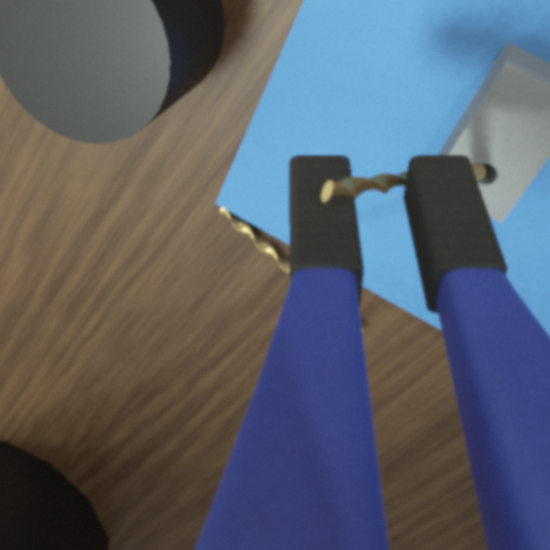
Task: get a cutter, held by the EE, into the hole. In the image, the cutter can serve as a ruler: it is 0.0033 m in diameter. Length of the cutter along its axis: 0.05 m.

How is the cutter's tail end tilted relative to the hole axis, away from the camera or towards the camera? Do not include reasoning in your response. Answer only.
towards
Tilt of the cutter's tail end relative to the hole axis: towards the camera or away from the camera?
towards
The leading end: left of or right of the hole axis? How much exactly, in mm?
left, 1.4 mm
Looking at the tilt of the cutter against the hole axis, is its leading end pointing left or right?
right
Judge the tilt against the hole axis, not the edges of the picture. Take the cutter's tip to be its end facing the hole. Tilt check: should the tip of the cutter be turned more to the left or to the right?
left
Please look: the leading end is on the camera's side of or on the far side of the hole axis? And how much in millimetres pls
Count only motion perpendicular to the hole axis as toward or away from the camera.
camera's side, 1.6 mm
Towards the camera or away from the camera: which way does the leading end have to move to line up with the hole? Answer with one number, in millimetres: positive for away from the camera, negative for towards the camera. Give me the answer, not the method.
+1.6
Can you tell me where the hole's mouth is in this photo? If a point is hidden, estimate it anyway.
(485, 175)
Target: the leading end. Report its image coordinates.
(478, 171)
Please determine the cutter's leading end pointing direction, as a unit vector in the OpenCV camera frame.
[0.65, 0.02, 0.76]
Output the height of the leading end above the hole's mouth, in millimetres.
1.8 mm
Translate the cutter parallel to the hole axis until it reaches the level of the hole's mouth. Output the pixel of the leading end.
(478, 167)
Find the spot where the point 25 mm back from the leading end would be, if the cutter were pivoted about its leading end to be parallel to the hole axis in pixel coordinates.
(470, 240)
